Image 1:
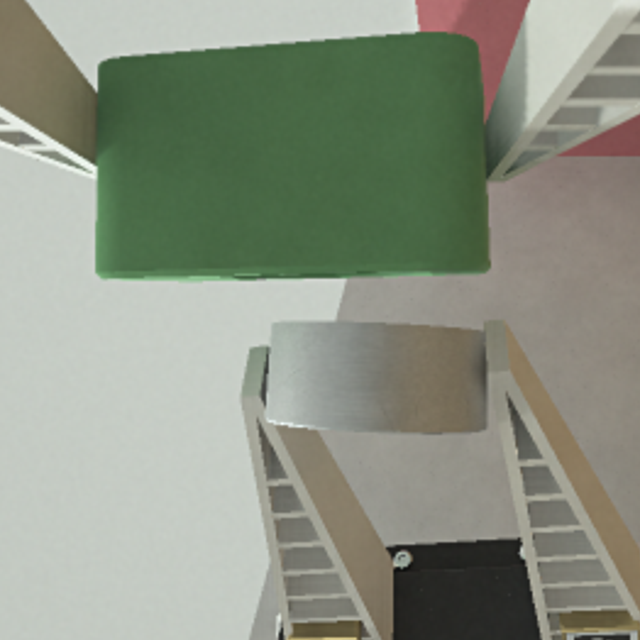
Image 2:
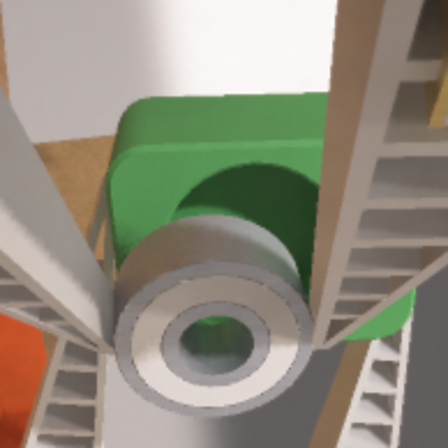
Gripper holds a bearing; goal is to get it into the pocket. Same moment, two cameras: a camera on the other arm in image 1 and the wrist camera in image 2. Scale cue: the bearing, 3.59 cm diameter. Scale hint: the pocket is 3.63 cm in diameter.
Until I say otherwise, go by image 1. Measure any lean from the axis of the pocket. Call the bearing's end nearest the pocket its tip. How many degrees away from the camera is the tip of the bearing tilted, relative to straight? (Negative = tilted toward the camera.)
5°
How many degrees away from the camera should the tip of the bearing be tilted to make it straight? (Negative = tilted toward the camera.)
-5°
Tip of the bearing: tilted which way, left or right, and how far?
4° to the right
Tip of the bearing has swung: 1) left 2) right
2
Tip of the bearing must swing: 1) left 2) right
1
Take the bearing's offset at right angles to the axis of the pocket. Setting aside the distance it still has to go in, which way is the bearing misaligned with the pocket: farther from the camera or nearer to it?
Nearer
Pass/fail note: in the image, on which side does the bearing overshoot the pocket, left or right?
Right
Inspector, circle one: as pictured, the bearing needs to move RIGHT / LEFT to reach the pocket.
Left
